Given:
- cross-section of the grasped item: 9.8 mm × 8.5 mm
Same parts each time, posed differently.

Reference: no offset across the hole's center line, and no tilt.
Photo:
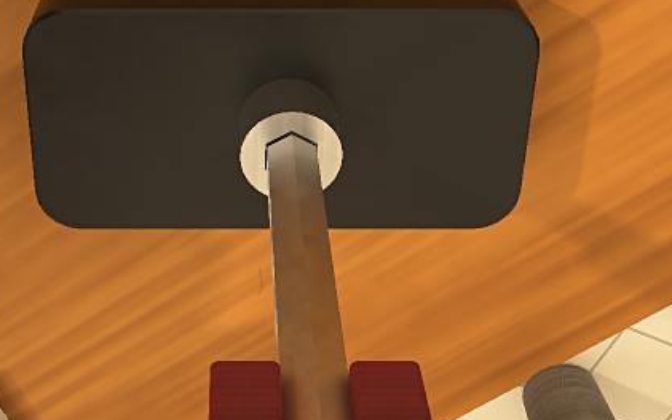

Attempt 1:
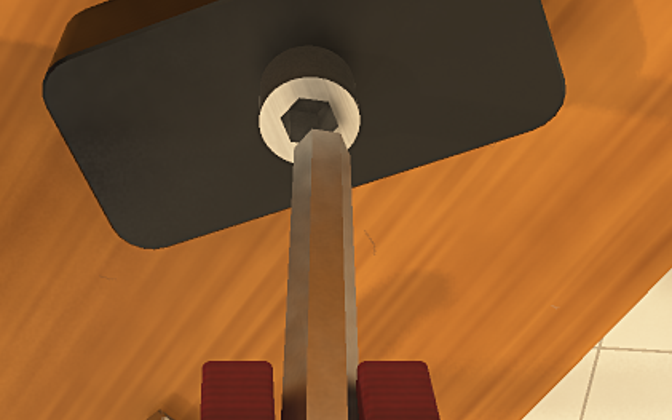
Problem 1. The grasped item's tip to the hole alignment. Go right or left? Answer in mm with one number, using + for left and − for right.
2

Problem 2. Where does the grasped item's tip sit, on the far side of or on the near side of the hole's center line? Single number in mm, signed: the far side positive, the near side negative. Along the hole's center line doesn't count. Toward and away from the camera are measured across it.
3
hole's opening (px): (309, 122)
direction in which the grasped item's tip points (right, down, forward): [0.08, -0.45, 0.89]

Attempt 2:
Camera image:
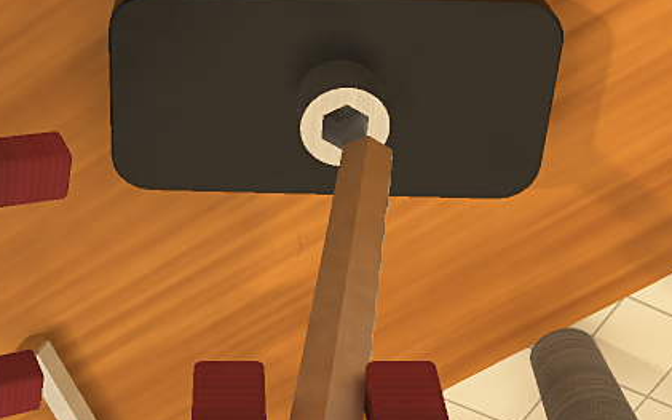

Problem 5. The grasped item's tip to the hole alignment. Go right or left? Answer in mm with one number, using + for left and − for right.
3

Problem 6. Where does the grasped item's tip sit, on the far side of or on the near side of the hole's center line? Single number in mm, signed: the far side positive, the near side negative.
-8
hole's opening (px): (345, 127)
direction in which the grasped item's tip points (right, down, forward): [0.19, -0.43, 0.88]

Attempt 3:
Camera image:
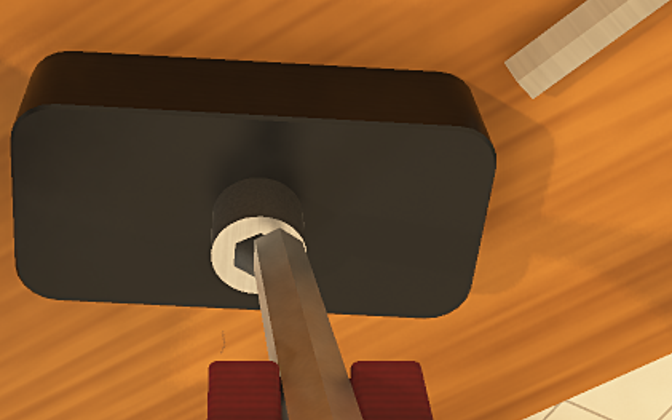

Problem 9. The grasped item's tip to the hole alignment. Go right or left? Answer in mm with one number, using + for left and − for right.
3

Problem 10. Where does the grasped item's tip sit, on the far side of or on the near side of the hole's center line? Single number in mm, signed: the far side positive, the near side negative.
-5
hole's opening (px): (258, 255)
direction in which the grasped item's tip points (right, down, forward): [-0.03, -0.13, 0.99]

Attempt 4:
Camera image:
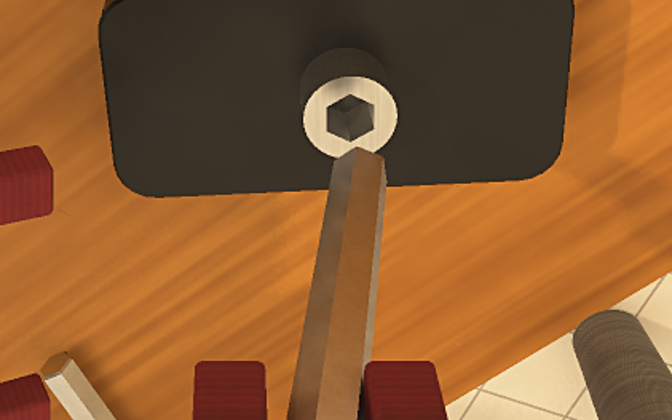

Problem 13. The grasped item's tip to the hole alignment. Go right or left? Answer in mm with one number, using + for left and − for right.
0

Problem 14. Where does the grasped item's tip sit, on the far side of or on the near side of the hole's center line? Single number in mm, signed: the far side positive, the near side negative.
0
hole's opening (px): (350, 118)
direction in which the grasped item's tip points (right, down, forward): [0.17, -0.40, 0.90]
